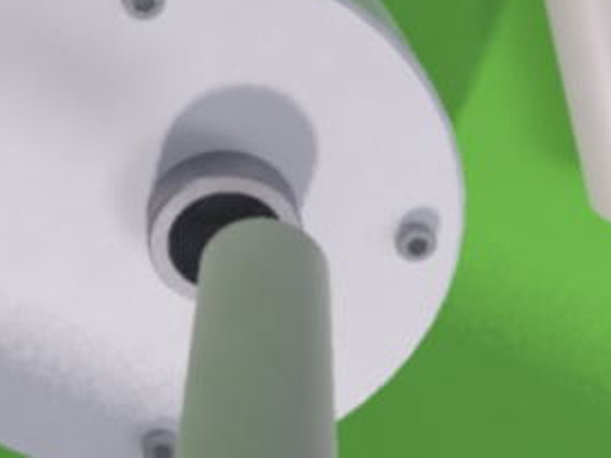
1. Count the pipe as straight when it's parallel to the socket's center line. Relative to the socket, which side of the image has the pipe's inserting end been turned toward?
Right
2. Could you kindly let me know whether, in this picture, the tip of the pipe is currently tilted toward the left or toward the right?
The tip is tilted toward the right.
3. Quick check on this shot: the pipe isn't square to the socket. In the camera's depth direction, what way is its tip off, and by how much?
Away from the camera, 2.5°
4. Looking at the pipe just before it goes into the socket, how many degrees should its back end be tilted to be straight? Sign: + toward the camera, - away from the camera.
-2.5°
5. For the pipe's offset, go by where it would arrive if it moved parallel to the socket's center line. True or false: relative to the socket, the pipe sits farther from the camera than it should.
False
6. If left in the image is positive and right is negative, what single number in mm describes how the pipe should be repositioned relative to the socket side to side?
+4.4 mm
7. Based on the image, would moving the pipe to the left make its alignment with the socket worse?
No
